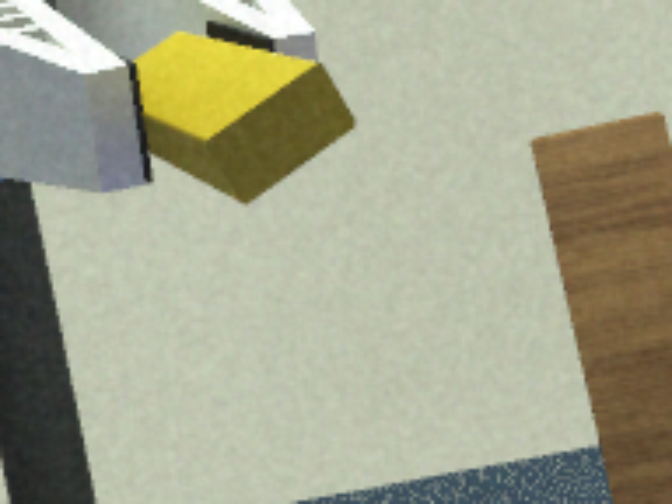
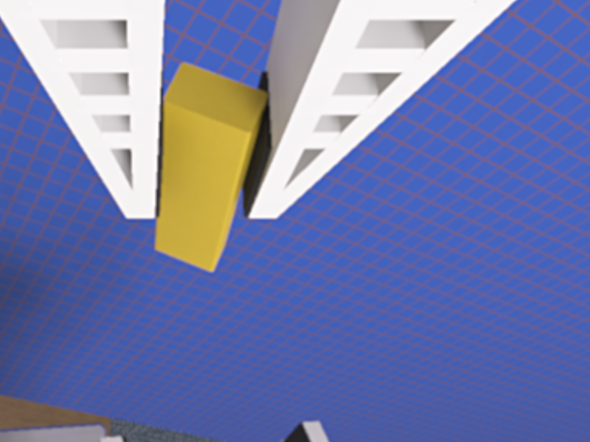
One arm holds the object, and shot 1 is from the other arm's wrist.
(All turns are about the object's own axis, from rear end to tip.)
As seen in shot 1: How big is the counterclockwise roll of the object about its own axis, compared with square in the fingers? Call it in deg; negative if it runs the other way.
23.7
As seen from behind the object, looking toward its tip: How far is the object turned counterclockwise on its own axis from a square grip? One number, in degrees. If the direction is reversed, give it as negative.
-23.7
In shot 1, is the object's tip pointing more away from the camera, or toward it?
Toward
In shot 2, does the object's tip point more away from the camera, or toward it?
Away
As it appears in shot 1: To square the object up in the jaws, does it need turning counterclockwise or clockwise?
Clockwise
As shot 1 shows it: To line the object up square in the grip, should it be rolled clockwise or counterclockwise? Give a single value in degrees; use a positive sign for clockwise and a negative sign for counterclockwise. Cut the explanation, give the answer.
23.7
